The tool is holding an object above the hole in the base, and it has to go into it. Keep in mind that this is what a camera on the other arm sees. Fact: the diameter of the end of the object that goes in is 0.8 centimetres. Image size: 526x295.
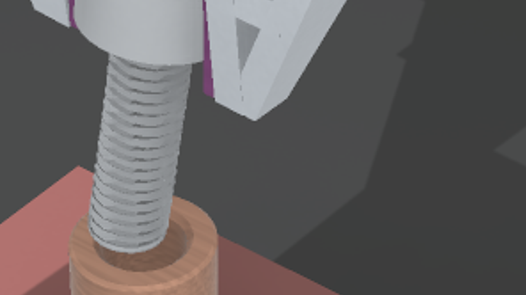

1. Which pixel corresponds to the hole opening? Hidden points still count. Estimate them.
[143, 237]
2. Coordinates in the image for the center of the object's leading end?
[127, 228]
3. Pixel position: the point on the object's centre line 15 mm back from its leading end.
[144, 104]
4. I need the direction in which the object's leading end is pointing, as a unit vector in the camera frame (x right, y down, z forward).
[-0.18, 0.88, 0.44]
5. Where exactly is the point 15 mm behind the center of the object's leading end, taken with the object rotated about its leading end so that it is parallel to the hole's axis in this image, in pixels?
[123, 105]
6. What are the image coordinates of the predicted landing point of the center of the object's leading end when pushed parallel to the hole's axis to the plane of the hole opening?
[127, 234]
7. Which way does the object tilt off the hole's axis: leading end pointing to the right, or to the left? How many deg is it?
7.7 deg left
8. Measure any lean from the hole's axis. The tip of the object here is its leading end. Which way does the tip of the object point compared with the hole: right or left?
Left
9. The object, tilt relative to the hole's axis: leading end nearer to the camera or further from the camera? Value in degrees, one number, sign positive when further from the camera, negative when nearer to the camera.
-1.0
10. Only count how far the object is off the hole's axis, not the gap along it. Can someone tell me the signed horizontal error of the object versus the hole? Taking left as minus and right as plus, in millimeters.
-2 mm
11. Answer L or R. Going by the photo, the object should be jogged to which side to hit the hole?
R
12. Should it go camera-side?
Yes.
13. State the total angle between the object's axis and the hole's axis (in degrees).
7.8
